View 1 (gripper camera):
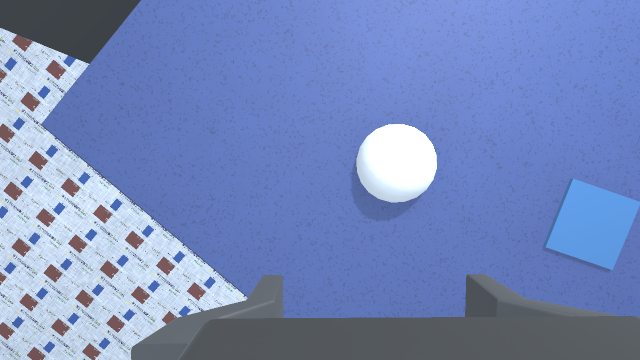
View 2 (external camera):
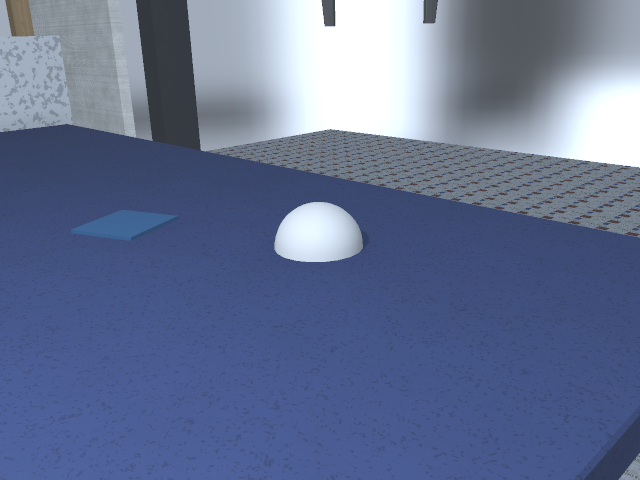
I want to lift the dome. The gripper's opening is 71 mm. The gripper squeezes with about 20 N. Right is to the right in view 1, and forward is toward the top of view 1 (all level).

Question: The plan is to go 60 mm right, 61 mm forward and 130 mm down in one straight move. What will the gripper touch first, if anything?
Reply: Nothing
